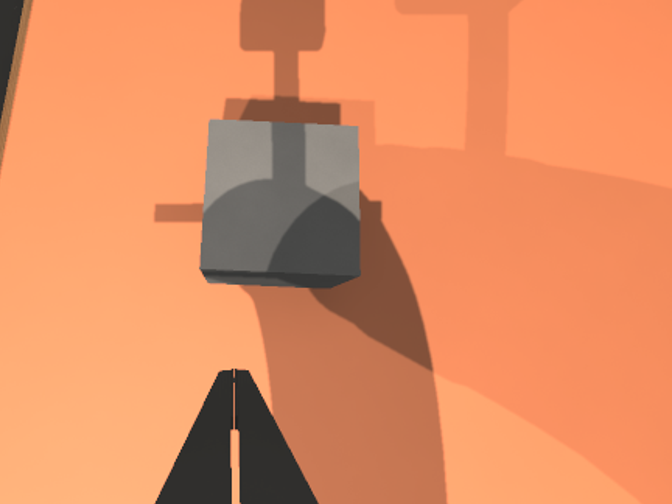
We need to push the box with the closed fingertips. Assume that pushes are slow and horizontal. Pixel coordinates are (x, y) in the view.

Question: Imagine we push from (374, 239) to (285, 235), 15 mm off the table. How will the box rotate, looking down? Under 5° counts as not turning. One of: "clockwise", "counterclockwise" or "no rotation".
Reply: clockwise
